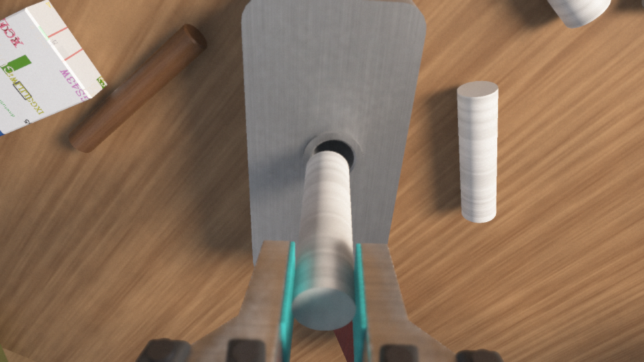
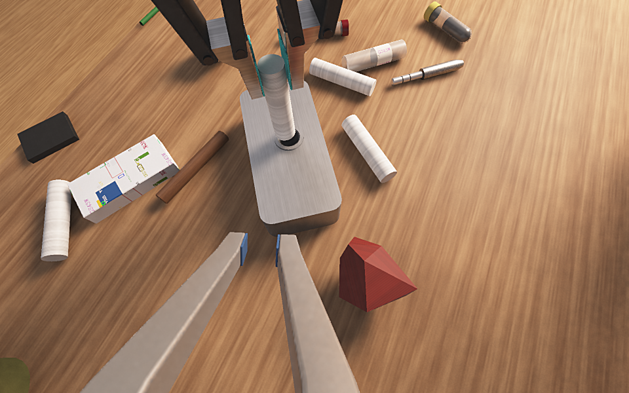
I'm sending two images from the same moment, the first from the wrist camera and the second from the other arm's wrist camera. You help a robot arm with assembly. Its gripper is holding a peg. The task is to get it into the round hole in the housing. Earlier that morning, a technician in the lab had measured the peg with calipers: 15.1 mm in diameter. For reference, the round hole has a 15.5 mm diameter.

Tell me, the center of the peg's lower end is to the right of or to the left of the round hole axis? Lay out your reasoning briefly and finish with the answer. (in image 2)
Tip at (284, 131), round hole at (288, 136)
Gap along the axis ≈ 7.2 mm
Pushed straight in, it lands at (286, 137)
Its miss has a component of 2.7 px to the left
Scale that way ≈ 1.33 px/mm
Offset = 2.7 / 1.33 = 2.0 mm
Answer: Left
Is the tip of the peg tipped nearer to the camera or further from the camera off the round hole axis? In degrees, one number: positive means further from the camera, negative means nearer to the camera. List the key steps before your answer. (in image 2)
If it were straight, the peg would be seen about 36° from end-on
It's seen about 37° from end-on
Its tail end leans 37 - 36 = 1° further from the camera, so its tip points nearer to the camera
Answer: -1
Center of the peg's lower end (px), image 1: (327, 169)
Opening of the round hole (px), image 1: (333, 159)
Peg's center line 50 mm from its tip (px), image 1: (324, 272)
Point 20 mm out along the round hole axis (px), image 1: (333, 190)
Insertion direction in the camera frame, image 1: [0.02, -0.55, 0.83]
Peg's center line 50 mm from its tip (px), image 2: (274, 80)
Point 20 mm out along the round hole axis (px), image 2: (285, 120)
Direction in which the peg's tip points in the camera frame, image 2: [0.04, 0.40, 0.91]
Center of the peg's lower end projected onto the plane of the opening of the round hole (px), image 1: (327, 159)
